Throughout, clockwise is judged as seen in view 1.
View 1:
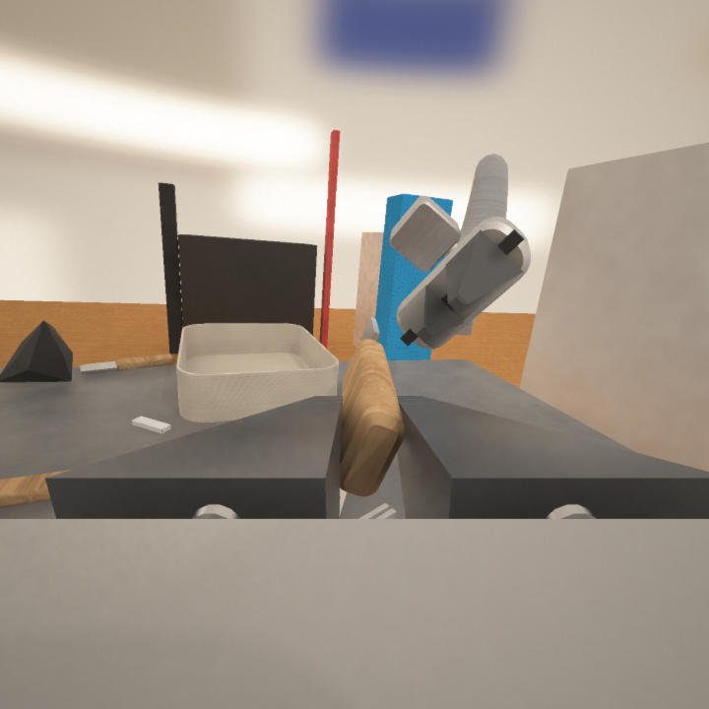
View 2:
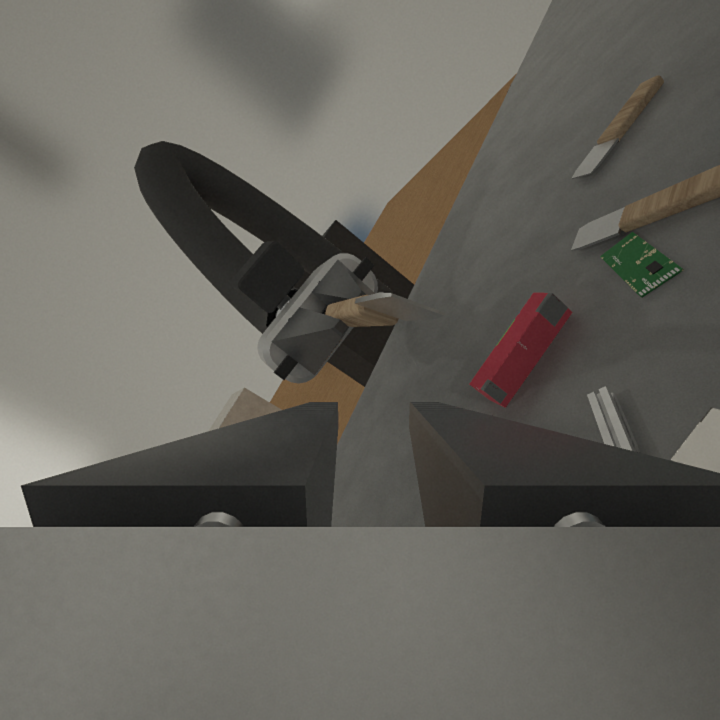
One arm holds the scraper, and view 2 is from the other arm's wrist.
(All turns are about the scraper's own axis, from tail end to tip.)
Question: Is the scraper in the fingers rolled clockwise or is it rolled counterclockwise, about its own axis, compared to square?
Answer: Clockwise
